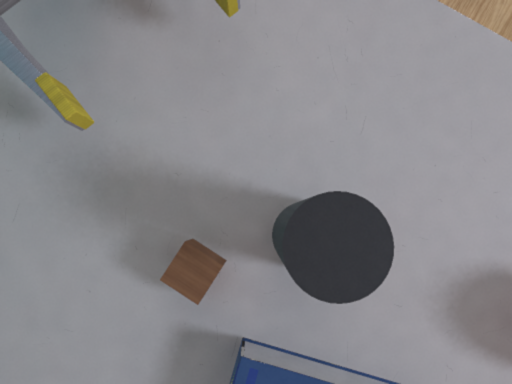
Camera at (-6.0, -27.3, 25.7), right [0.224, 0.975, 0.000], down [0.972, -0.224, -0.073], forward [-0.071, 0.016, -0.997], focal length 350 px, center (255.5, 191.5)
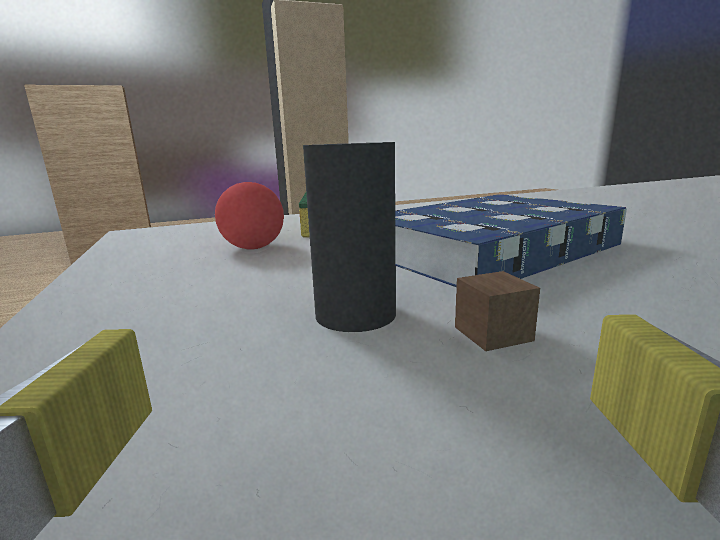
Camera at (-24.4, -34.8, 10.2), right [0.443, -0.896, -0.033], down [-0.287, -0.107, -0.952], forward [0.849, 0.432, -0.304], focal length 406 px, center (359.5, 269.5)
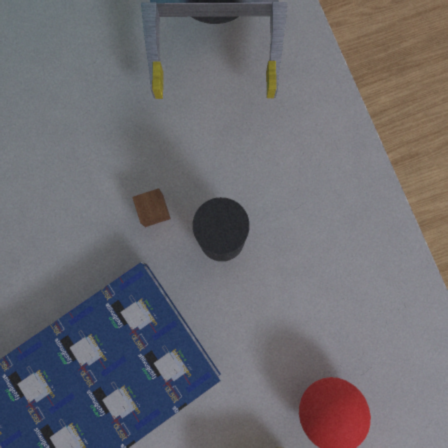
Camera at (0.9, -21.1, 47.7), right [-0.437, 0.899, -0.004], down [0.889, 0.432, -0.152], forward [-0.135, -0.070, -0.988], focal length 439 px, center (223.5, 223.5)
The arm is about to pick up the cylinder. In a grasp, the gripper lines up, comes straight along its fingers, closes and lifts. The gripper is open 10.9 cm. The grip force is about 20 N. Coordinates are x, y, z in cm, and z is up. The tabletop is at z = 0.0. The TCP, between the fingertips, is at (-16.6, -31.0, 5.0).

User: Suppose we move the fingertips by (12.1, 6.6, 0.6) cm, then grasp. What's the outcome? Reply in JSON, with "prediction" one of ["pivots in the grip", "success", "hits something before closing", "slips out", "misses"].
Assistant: {"prediction": "success"}

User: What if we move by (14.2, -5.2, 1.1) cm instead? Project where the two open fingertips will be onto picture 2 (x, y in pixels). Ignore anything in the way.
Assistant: (479, 225) and (709, 218)

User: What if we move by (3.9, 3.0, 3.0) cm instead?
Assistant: (171, 215) and (498, 204)

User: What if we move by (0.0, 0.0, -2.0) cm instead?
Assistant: (160, 439) and (584, 428)

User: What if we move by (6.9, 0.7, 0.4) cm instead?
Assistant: (287, 270) and (567, 262)

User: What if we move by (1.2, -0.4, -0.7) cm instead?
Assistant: (201, 374) and (608, 363)

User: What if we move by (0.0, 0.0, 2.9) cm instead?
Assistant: (119, 257) and (614, 242)
